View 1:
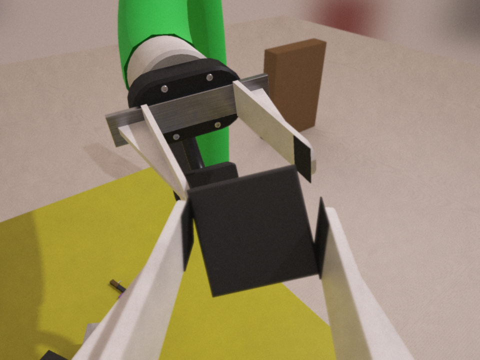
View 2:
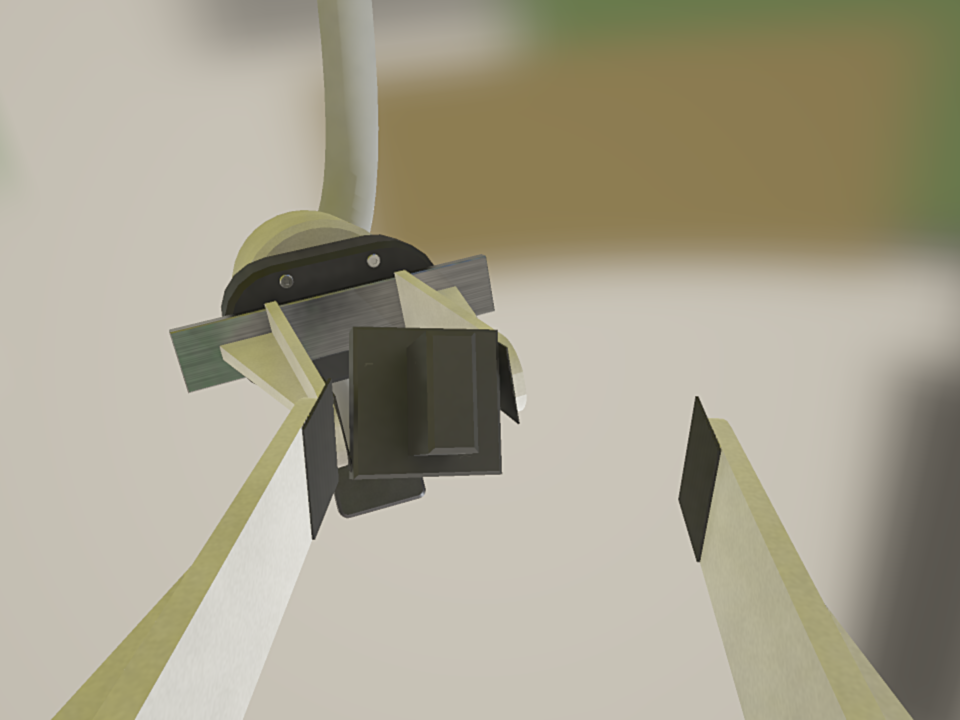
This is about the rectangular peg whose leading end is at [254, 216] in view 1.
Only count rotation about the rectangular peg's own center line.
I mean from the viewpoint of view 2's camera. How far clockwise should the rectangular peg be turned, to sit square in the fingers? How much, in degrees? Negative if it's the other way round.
-16.0
